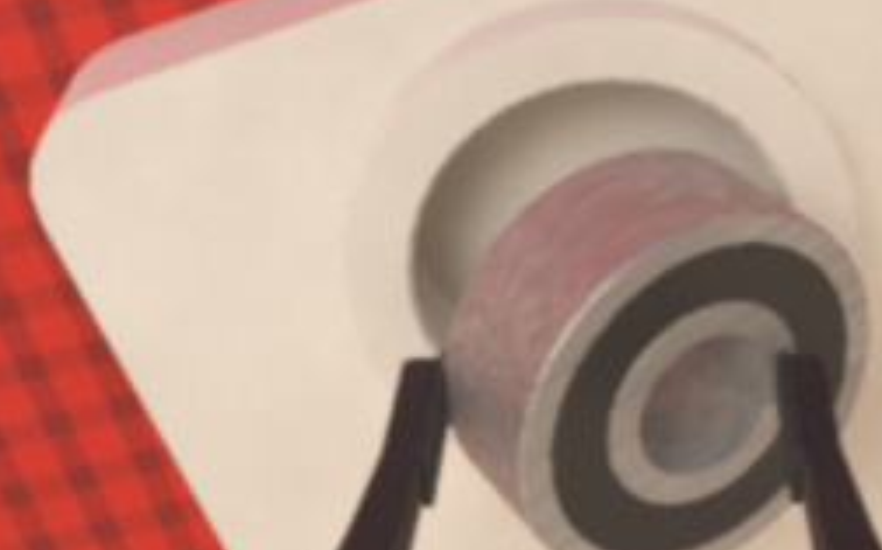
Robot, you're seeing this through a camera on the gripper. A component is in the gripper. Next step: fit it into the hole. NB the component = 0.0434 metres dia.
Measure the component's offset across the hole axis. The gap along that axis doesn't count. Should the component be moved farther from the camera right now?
No
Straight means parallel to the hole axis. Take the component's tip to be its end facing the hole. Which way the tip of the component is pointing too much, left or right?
It points too much to the left.
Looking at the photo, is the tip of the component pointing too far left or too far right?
It's pointing too far left.
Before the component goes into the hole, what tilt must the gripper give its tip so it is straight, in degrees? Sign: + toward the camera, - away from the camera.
-8°
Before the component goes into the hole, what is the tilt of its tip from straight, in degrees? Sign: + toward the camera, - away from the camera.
+8°
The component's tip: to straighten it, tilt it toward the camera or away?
Away, by 8°.
